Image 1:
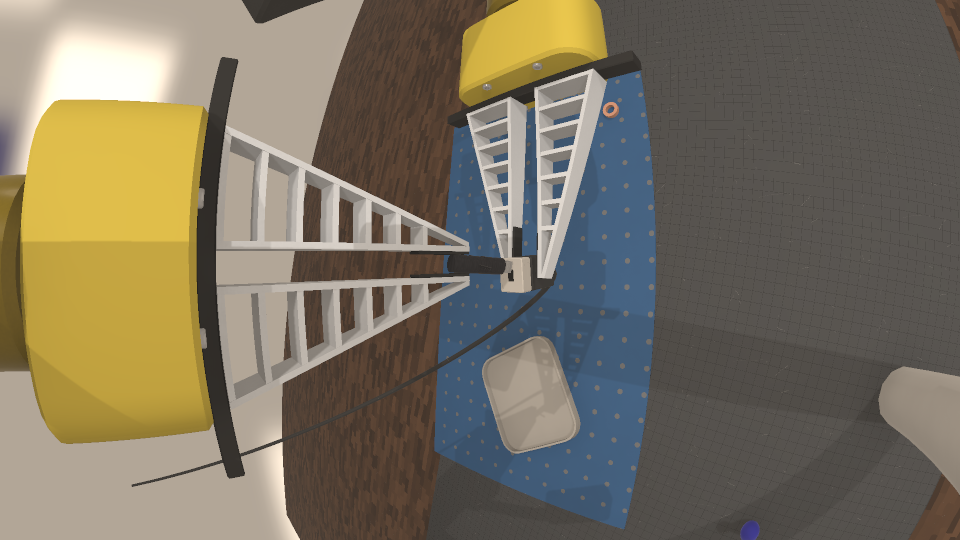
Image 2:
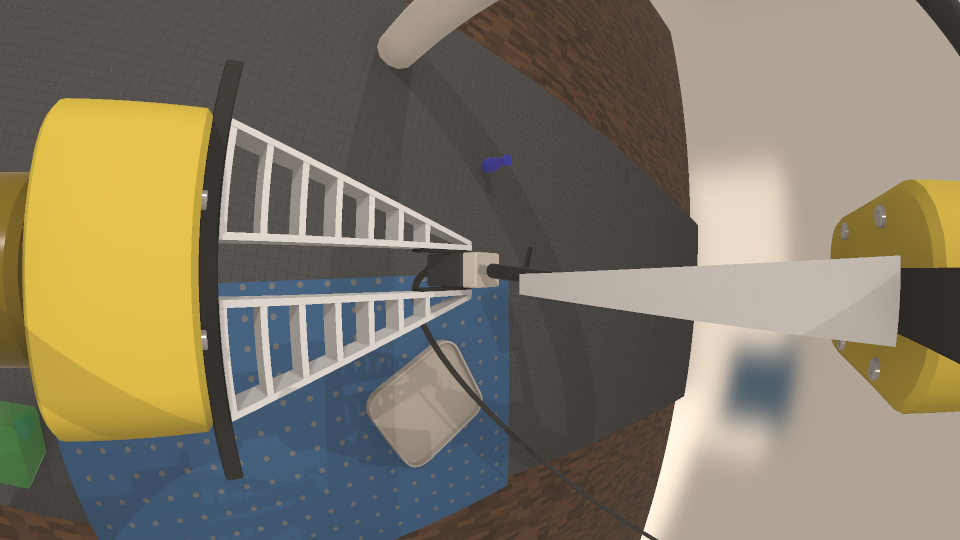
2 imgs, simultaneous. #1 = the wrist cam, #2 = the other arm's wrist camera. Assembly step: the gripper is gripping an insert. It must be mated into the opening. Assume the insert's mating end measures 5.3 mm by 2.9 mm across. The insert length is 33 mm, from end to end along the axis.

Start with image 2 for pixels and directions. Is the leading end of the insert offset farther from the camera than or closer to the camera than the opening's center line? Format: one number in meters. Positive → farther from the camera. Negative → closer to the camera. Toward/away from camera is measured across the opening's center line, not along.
-0.0041
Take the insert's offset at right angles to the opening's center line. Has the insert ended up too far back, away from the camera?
No
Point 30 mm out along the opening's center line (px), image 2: (557, 270)
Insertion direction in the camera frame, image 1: [0.70, -0.10, 0.71]
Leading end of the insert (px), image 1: (509, 266)
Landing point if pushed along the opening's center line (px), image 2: (482, 269)
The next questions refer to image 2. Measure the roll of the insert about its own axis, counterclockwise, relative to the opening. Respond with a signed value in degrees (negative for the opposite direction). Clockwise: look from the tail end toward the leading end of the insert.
-11
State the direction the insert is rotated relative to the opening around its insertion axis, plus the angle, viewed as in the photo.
clockwise, 11°
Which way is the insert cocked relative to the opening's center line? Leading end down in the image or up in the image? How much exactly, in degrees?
6° up
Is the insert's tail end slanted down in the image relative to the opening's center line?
Yes
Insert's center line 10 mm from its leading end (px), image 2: (502, 272)
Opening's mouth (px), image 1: (510, 275)
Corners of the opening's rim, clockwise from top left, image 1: (507, 269), (513, 269), (513, 281), (508, 281)
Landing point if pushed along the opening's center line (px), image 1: (510, 266)
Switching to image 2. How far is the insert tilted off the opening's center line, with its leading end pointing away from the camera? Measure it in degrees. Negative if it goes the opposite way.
8
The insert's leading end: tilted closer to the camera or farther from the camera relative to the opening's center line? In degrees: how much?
8° farther
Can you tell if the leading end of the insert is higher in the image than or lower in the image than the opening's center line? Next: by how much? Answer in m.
0.0002 m higher
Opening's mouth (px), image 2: (488, 270)
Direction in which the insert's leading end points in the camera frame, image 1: [0.77, 0.04, 0.64]
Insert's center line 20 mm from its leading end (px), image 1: (476, 264)
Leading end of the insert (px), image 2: (483, 269)
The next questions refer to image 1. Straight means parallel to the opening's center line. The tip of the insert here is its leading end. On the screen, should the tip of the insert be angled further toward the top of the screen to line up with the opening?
Yes
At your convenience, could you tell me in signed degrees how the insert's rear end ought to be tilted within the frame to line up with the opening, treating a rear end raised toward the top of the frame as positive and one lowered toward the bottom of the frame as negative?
-8°
